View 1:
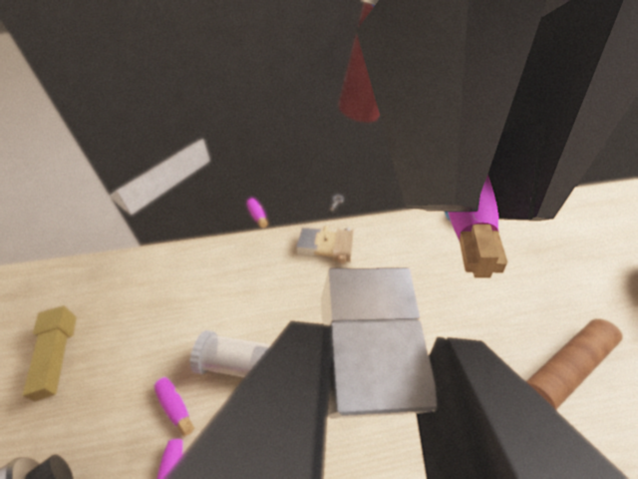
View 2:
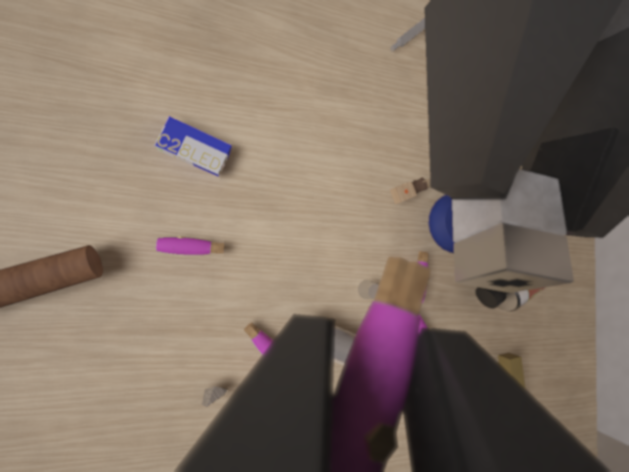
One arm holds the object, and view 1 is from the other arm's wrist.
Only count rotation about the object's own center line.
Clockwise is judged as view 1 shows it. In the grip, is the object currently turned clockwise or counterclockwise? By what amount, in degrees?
Counterclockwise, 26.8 degrees
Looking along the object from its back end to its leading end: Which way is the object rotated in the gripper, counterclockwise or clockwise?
Clockwise
